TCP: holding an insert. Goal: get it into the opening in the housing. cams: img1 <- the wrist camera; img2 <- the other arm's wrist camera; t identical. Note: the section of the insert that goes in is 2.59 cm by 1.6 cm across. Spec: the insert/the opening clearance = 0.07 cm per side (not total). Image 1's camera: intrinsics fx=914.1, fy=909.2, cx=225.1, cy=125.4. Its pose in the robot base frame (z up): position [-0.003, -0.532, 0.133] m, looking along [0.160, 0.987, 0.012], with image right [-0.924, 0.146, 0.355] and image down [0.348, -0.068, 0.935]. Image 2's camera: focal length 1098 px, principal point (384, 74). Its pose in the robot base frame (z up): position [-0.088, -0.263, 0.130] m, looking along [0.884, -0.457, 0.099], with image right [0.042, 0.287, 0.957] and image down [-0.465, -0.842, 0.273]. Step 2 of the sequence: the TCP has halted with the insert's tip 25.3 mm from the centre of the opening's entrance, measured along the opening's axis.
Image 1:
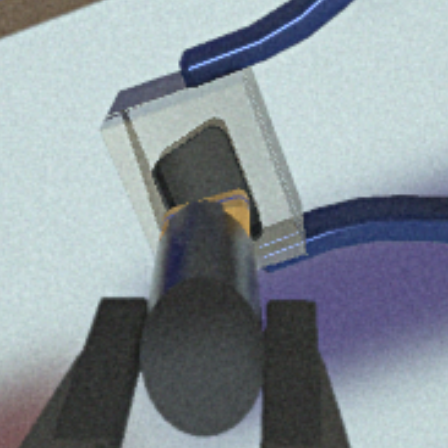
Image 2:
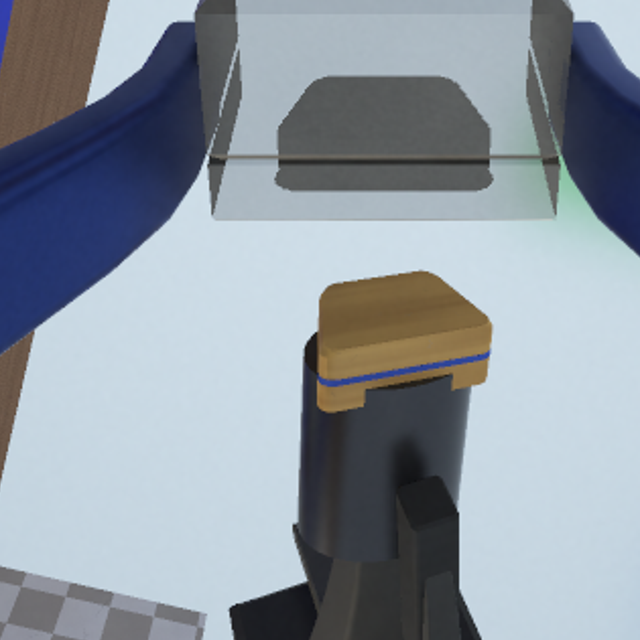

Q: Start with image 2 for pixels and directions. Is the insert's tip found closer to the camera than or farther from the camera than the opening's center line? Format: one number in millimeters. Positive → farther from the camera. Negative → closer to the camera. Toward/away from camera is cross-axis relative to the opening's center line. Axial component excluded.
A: -1.4

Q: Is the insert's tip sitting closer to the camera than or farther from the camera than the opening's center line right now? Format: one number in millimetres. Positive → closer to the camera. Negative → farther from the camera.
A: 1.4

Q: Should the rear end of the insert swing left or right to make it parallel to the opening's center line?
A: right

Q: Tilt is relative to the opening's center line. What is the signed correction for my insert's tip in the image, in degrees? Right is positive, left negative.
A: -3°

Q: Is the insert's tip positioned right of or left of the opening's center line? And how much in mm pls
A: 1.5 mm right

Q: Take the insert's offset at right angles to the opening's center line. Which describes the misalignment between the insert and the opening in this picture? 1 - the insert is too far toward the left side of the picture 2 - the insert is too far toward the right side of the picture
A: 2

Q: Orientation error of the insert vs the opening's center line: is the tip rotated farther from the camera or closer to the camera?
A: farther

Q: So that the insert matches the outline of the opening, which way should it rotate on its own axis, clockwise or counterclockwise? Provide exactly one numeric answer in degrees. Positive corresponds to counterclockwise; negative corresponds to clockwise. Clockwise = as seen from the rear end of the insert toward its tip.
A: 19
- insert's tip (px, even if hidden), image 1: (206, 252)
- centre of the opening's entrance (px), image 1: (204, 194)
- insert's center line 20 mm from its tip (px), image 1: (205, 298)
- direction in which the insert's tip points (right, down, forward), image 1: [-0.01, -0.26, 0.97]
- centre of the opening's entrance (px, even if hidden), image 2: (384, 153)
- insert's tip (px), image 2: (394, 306)
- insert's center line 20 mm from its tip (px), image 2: (385, 414)
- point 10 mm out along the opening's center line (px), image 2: (384, 213)
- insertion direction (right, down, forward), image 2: [0.00, -0.88, -0.47]
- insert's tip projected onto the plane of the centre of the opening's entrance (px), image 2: (394, 158)
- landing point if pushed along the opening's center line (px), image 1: (213, 197)
